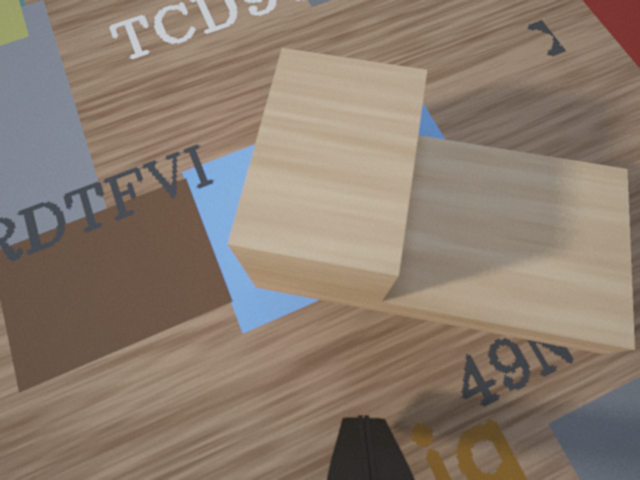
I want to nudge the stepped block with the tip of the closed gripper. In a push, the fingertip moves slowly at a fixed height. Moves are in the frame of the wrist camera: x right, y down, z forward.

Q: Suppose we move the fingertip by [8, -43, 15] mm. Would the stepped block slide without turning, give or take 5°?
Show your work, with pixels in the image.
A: The push goes from [362, 429] to [386, 255].
In the image, it goes mostly up.
The center of mass is at [398, 209]. Projected to the push's height, it's at [394, 218].
The push's line passes through the center of mass.
Pushing up, through the center of mass, slides it with almost no turn.
Answer: Yes
